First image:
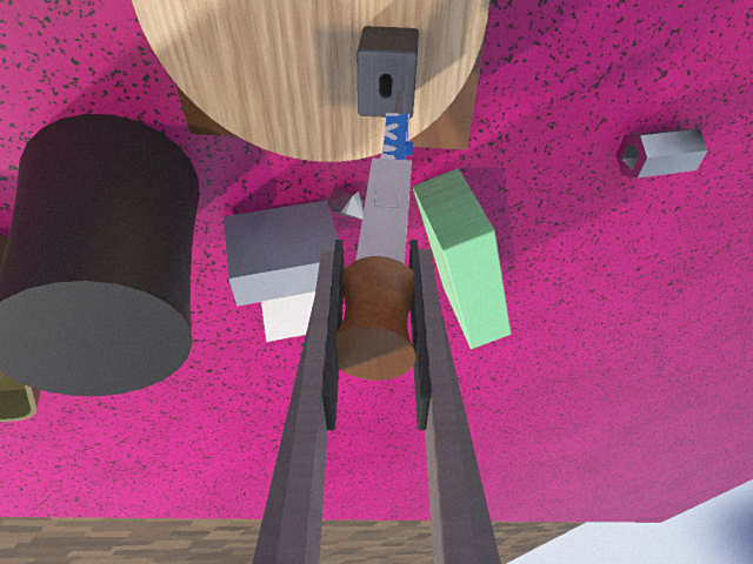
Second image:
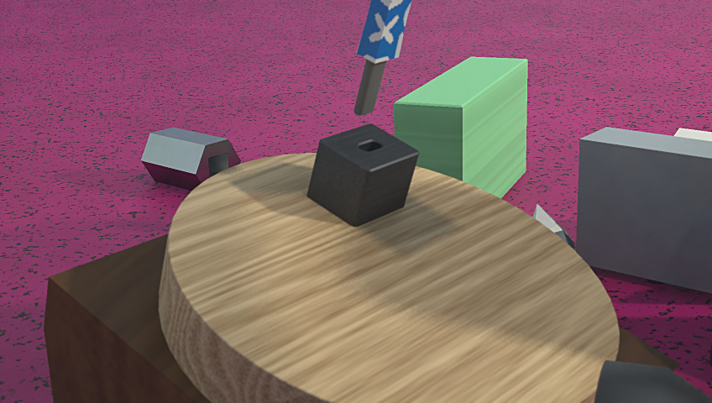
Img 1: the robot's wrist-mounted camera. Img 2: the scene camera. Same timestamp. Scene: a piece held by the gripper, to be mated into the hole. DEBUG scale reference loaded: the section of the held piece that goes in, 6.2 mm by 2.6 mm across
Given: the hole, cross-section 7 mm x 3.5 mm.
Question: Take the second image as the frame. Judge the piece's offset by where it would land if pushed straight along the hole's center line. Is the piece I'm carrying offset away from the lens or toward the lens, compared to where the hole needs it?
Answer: It's offset away from the lens.
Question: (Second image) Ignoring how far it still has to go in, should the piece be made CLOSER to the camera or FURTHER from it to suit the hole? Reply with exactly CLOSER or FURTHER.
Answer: CLOSER
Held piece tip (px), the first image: [400, 100]
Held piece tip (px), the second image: [363, 111]
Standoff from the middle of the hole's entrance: 7 mm
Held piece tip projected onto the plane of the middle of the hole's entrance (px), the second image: [357, 136]
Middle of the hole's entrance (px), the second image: [370, 145]
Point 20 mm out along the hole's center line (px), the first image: [380, 124]
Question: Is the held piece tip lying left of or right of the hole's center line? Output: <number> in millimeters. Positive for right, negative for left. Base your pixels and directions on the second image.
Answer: -4
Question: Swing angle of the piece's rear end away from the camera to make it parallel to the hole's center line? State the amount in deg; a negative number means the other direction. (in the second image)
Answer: 0
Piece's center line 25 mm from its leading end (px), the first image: [394, 152]
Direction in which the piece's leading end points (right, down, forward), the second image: [-0.22, 0.84, 0.49]
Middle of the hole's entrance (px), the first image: [385, 86]
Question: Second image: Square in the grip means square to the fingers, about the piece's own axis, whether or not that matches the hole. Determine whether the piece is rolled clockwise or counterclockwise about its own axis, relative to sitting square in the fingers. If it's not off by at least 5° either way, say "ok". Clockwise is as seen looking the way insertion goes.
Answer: ok
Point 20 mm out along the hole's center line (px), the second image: [390, 69]
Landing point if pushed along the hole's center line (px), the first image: [401, 88]
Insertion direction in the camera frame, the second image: [-0.22, 0.84, 0.49]
